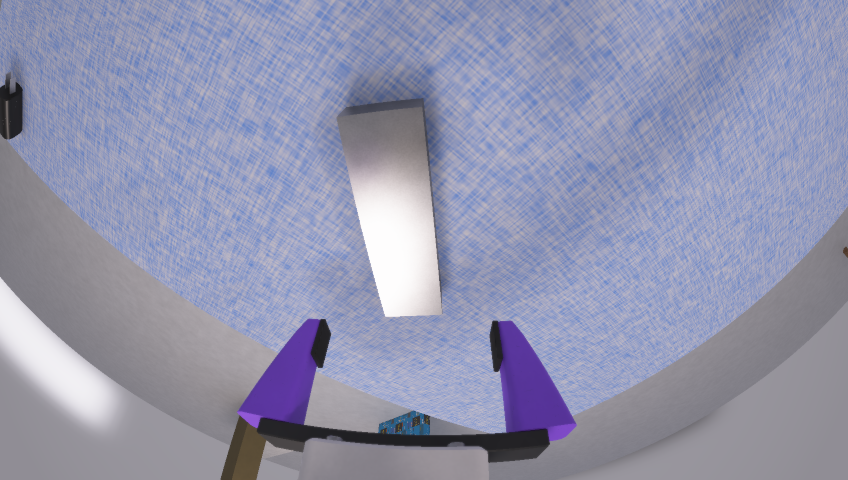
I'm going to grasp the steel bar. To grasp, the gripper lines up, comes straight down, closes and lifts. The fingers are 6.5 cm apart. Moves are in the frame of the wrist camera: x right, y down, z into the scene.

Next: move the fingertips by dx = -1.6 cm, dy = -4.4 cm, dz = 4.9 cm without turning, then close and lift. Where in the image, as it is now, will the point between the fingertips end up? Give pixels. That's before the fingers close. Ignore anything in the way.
(381, 223)

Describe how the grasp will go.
It's held firmly, and lifts cleanly.

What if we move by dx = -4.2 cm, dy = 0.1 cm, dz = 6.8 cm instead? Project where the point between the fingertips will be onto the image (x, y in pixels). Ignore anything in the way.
(344, 298)

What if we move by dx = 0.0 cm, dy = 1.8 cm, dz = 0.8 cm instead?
(409, 362)

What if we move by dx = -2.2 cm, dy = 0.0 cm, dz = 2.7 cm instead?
(365, 313)

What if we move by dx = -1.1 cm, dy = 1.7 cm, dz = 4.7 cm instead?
(391, 335)
